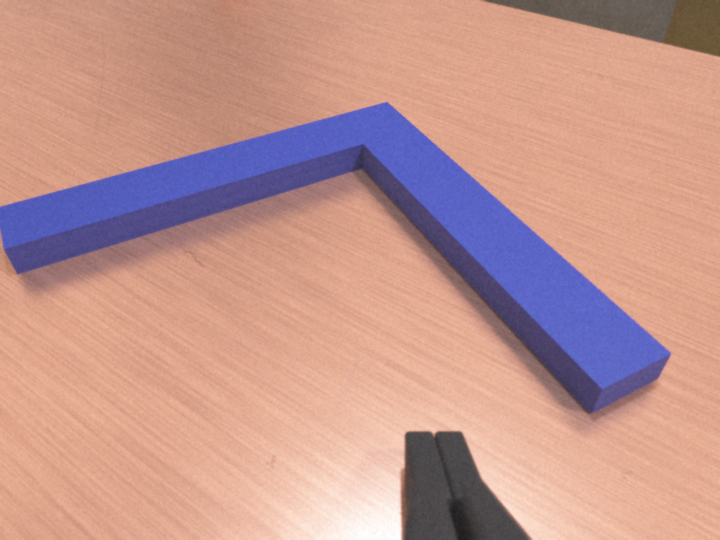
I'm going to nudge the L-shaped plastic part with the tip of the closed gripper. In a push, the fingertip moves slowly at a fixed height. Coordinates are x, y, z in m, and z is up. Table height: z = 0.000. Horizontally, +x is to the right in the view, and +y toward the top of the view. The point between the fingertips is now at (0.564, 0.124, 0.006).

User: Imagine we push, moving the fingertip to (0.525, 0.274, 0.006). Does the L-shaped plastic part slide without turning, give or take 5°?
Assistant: Yes.

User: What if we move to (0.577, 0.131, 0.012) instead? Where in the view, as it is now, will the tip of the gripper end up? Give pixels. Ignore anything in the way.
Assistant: (491, 420)

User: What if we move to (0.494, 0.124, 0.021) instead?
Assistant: (109, 426)
